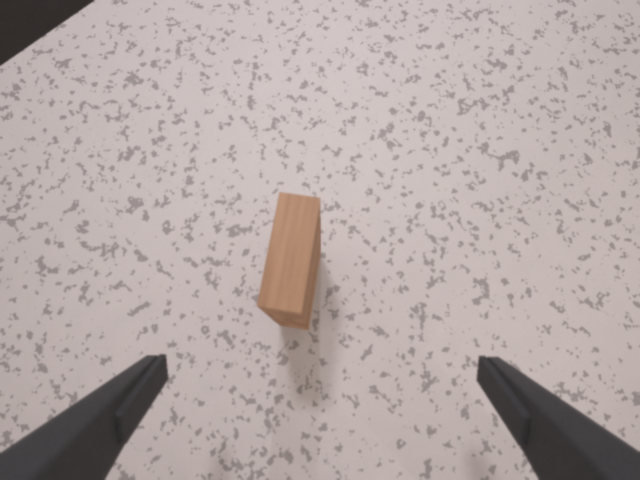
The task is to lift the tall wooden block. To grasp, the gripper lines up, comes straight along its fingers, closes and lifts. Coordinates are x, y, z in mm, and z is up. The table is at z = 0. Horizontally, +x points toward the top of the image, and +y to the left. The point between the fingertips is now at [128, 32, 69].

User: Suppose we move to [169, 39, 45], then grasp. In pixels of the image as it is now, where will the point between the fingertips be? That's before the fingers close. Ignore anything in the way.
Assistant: [302, 247]

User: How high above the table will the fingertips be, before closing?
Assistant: 45 mm

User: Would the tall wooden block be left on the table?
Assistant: No.

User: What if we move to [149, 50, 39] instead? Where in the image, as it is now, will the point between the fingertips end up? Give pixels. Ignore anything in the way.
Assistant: [274, 304]

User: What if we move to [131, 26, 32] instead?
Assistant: [338, 354]

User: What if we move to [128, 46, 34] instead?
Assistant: [282, 365]

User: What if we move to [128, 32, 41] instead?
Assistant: [322, 365]

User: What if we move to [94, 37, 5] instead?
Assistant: [311, 451]

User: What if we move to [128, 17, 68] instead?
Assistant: [375, 366]

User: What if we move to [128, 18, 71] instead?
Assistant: [375, 367]

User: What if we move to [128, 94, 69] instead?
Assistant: [99, 366]
